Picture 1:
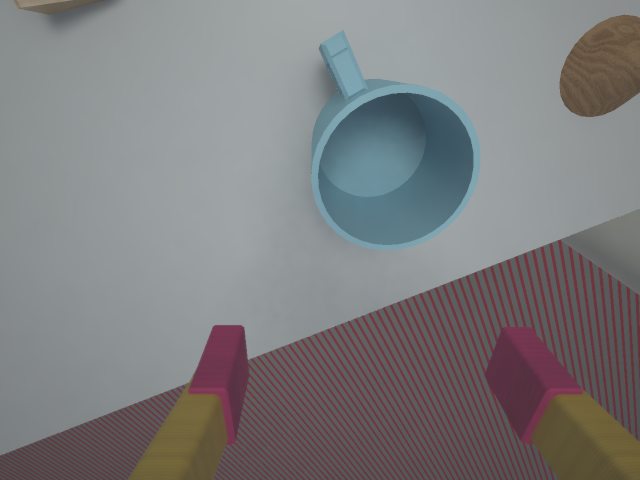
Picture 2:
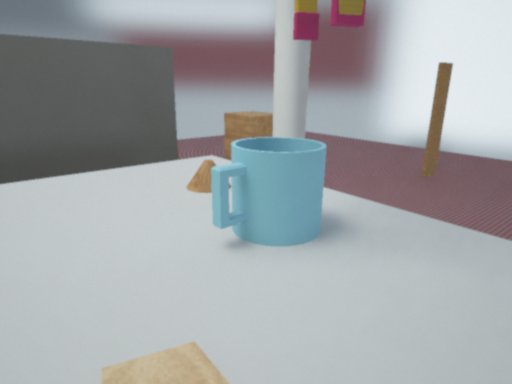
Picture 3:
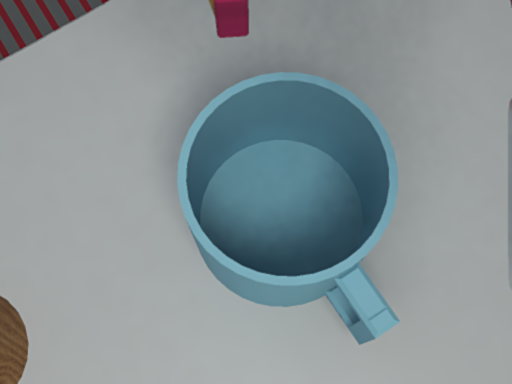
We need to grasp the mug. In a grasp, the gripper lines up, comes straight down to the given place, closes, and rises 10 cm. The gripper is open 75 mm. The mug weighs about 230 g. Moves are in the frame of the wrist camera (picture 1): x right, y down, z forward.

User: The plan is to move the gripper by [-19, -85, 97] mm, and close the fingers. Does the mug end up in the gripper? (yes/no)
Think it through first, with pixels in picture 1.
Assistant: Open fingertips: [250, 153] and [375, 156]
Their height above the table: 49 mm
Way in: clear.
The fingers overlap it by 34 mm from their tips.
Width at the pads: 5 mm
Once gripped, the pads press on it head-on.
Weight: about 230 g
Center of mass: [375, 147], 38 mm horizontally from the middle of where it's gripped
The pads can hold that.
Answer: yes
